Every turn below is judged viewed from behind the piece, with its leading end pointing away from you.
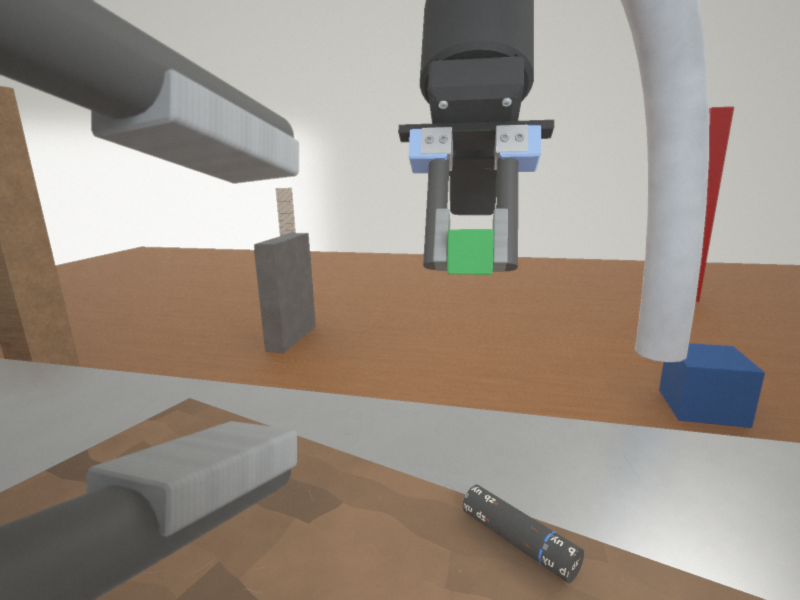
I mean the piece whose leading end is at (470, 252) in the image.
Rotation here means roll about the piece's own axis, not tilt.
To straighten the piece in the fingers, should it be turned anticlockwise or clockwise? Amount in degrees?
Anticlockwise, 0.7 degrees
